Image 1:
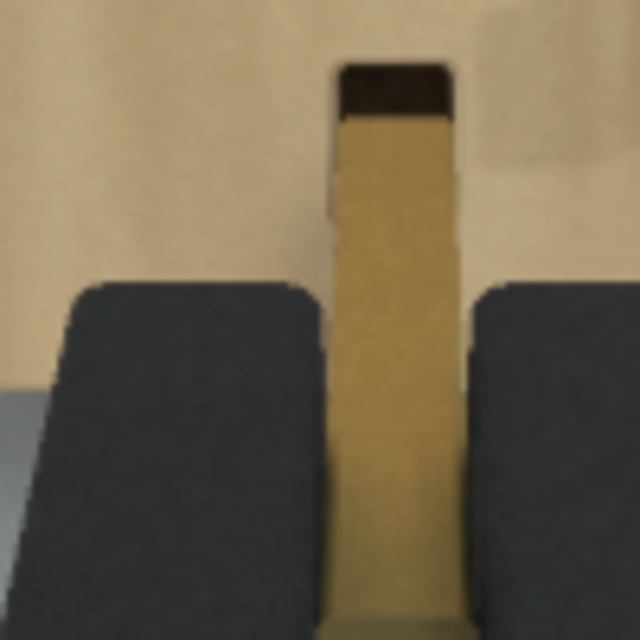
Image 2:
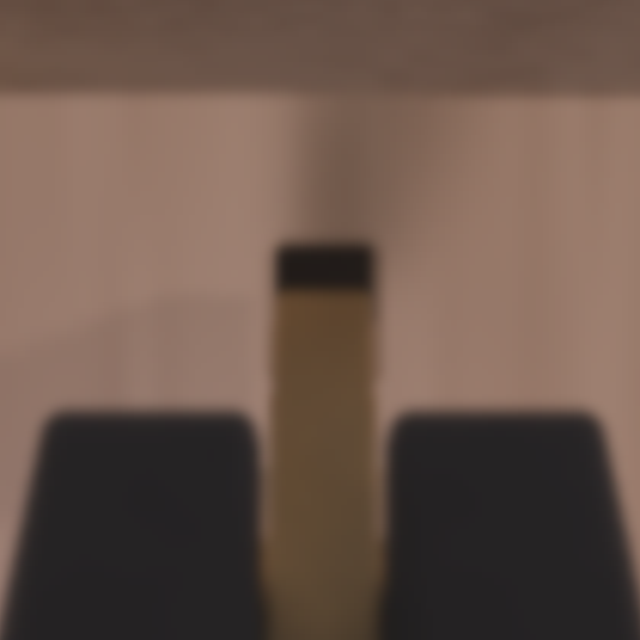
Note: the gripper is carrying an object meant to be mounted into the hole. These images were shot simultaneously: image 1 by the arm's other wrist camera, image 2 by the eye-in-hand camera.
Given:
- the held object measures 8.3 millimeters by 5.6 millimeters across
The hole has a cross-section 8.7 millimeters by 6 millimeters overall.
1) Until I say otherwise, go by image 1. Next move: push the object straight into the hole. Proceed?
Yes. It's lined up and straight, so guide it straight in.
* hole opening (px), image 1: (394, 147)
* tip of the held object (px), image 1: (396, 197)
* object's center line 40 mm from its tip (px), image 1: (396, 532)
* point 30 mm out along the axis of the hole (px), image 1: (394, 365)
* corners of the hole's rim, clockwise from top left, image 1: (335, 66), (454, 66), (453, 226), (336, 226)
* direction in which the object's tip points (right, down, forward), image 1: [0.00, -0.34, 0.94]
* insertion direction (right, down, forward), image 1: [0.00, -0.34, 0.94]
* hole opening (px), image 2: (324, 314)
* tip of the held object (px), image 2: (323, 360)
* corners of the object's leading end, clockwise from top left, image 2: (273, 291), (372, 291), (371, 428), (274, 428)
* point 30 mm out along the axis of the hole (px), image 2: (324, 508)
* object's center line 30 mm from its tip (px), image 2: (323, 571)
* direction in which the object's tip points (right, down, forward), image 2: [0.00, -0.34, 0.94]
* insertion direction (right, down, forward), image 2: [0.00, -0.34, 0.94]
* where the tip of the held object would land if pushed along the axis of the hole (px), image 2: (323, 315)
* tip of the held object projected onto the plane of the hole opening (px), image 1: (396, 146)
